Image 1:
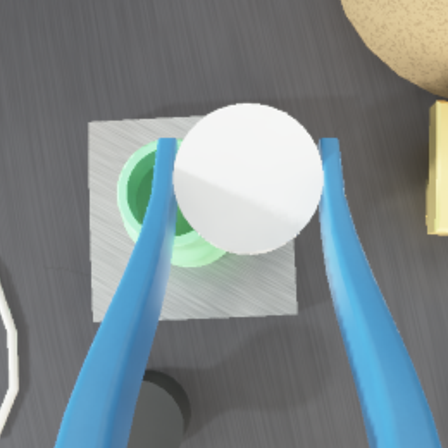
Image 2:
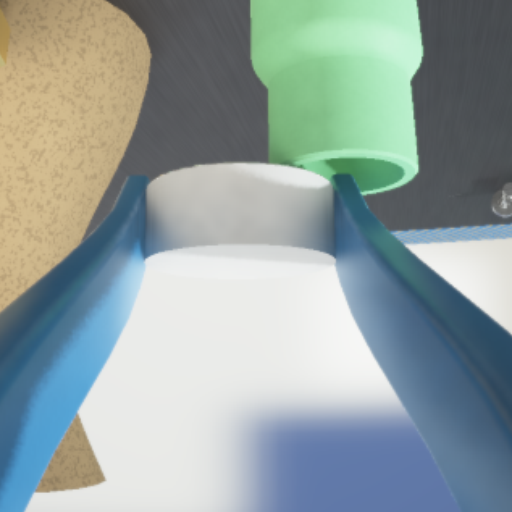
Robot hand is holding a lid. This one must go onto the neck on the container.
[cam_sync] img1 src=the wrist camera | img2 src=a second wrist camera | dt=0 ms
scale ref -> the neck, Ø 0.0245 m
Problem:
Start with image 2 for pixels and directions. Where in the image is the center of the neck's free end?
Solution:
(344, 177)
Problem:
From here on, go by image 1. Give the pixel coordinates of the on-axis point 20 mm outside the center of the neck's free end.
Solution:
(160, 178)
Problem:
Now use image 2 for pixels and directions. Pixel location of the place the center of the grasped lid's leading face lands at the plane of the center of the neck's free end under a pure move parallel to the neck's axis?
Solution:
(239, 179)
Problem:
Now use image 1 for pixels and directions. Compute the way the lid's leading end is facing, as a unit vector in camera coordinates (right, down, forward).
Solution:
[0.00, 0.15, 0.99]
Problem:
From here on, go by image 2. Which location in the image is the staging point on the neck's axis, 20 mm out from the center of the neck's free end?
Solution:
(349, 298)
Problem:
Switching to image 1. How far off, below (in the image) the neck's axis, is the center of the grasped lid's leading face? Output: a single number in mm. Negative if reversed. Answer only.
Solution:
-1
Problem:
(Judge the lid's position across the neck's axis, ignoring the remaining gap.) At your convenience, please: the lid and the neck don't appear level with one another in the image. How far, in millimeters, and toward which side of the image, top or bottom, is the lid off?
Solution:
Toward the top, 1 mm
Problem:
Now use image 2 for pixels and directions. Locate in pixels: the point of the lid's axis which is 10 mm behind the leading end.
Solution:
(240, 250)
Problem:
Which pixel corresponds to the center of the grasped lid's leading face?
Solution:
(239, 191)
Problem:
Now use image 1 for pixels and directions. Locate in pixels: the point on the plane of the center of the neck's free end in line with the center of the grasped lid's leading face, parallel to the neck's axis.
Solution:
(248, 186)
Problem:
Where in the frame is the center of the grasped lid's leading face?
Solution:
(248, 184)
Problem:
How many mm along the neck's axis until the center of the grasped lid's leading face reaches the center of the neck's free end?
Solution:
2 mm
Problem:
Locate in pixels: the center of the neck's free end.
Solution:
(170, 191)
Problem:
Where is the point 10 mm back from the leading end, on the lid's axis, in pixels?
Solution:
(248, 178)
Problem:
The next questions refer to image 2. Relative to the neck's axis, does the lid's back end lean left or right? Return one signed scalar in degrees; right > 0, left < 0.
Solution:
0
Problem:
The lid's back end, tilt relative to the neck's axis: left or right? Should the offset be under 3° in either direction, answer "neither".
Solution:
neither
